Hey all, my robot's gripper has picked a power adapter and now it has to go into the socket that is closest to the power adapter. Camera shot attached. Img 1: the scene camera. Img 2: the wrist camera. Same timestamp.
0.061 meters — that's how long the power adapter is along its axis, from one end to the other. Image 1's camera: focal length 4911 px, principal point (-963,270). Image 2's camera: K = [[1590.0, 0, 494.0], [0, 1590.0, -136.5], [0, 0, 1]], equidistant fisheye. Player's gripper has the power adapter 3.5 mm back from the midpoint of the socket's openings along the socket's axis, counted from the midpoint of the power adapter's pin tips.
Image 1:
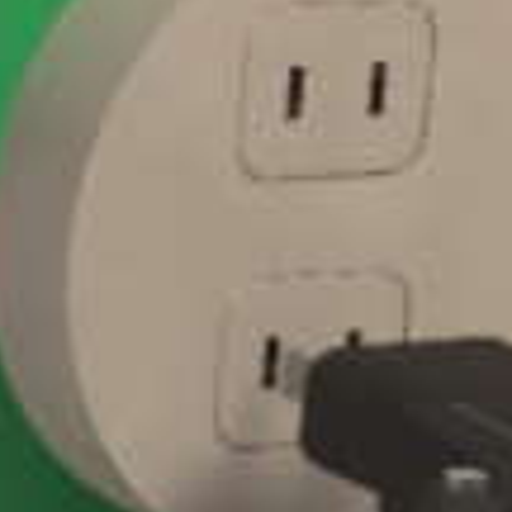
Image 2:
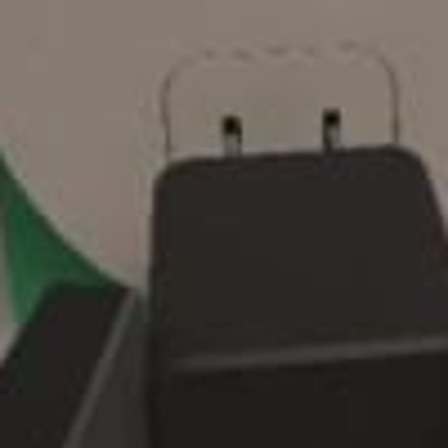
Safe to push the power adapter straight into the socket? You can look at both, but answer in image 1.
Yes. It's lined up and straight, so push it straight in.
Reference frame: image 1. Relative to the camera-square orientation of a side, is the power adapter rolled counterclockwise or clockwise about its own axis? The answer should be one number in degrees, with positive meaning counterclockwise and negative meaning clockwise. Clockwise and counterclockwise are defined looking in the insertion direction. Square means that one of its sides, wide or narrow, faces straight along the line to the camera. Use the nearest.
23
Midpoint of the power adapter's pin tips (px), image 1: (326,367)
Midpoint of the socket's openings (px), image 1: (311,359)
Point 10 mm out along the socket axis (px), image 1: (356,378)
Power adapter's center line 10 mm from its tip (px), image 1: (371,387)
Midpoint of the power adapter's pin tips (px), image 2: (284,152)
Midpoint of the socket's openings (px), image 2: (282,139)
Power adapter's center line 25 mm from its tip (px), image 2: (296,245)
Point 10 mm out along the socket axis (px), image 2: (287,172)
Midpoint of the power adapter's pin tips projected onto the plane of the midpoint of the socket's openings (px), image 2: (282,141)
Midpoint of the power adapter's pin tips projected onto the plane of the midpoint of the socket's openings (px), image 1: (311,361)
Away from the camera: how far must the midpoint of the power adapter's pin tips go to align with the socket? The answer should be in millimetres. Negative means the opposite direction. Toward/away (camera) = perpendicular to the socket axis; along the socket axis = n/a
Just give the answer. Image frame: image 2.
-0.3
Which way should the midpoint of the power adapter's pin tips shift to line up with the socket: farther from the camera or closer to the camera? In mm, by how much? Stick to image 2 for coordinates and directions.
0.3 mm closer
